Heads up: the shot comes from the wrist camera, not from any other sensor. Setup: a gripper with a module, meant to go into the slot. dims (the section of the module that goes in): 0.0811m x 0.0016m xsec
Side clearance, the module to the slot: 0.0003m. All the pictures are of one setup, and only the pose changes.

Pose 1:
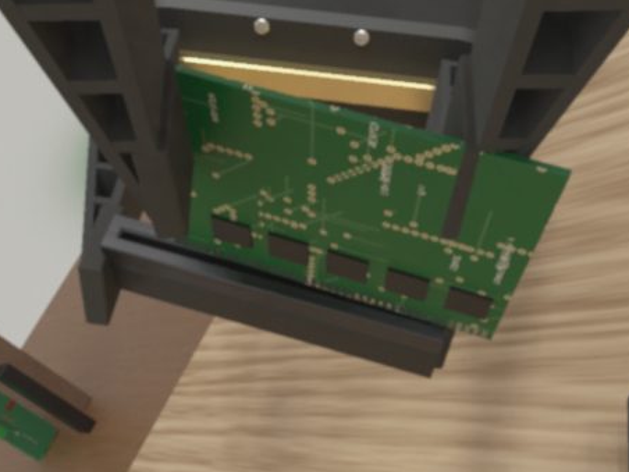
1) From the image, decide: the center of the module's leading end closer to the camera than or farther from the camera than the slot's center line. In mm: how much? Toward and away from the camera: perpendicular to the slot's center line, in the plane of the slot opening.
4 mm closer

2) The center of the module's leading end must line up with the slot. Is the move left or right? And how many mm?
14 mm left

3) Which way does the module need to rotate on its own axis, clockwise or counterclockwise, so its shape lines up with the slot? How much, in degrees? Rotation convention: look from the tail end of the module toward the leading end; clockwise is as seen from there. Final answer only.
2 degrees counterclockwise

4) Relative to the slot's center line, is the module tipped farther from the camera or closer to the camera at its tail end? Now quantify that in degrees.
0 degrees

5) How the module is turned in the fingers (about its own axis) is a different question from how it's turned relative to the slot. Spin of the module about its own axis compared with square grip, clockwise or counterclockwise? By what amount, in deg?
19 degrees clockwise

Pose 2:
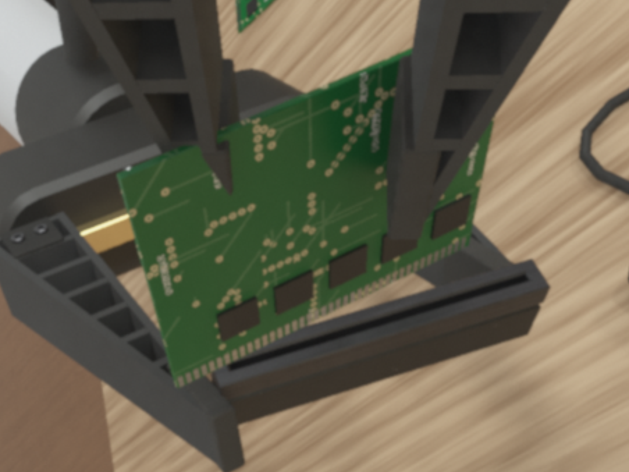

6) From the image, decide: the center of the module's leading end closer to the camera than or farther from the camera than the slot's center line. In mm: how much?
8 mm closer

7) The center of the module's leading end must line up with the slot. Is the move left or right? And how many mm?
14 mm right

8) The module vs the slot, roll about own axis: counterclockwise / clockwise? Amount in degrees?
10 degrees counterclockwise

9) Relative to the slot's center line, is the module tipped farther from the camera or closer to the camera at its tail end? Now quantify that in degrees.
3 degrees farther

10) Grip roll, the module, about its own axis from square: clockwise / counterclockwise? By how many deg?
32 degrees counterclockwise
